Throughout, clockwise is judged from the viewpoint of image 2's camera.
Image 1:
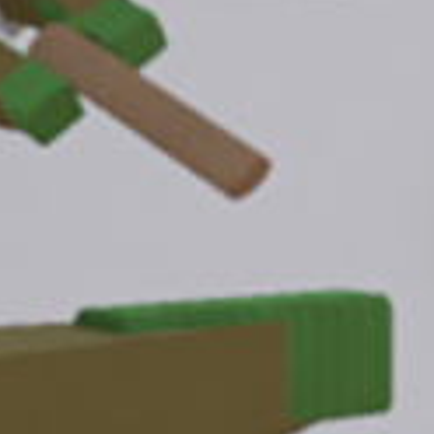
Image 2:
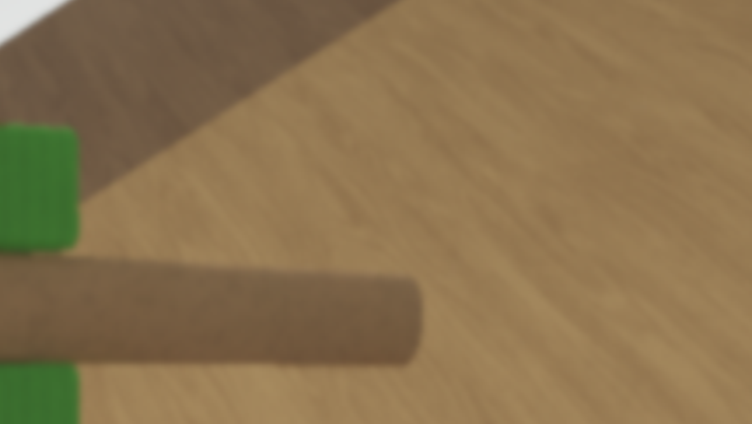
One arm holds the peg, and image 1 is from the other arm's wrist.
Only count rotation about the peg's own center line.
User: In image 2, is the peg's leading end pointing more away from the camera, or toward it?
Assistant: Away
